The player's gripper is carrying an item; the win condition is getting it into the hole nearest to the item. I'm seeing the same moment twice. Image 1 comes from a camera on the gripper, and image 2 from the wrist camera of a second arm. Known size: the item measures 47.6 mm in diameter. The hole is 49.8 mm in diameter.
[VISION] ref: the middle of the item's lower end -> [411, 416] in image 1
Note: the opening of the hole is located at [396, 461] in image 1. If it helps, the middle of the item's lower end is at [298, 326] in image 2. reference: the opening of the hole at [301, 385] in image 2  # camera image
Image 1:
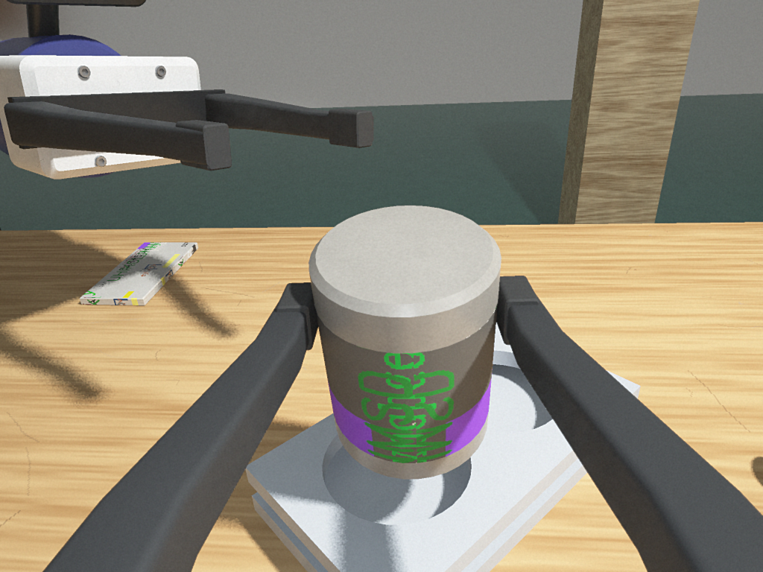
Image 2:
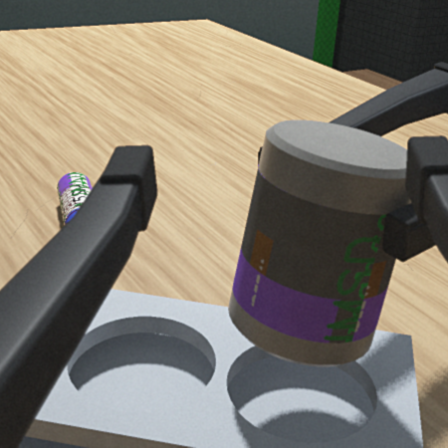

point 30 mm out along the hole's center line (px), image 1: [393, 390]
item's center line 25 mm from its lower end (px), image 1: [408, 360]
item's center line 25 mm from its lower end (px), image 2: [315, 257]
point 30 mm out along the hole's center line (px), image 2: [311, 309]
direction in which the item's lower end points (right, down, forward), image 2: [-0.20, 0.94, 0.28]
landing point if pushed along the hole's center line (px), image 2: [292, 375]
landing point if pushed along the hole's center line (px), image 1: [412, 462]

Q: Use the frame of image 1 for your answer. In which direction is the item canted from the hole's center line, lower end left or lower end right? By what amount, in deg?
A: right, 1°

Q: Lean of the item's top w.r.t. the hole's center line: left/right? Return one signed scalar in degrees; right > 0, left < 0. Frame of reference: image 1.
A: -1

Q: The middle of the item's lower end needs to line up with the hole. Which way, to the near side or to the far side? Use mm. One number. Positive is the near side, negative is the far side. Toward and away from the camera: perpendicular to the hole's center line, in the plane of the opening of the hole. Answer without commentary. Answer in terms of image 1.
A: -1

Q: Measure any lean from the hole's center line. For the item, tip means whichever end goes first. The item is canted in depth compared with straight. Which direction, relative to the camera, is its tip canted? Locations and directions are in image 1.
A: Away from the camera

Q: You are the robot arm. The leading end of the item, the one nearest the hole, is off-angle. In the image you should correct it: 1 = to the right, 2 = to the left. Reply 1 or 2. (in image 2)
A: 1

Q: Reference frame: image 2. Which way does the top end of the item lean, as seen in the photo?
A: Right

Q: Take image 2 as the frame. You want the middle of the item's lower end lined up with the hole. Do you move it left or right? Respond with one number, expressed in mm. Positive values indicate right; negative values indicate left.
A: 3

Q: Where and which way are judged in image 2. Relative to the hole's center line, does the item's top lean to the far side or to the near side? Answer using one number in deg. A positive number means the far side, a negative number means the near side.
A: 6

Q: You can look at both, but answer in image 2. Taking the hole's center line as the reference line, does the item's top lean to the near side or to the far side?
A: far side
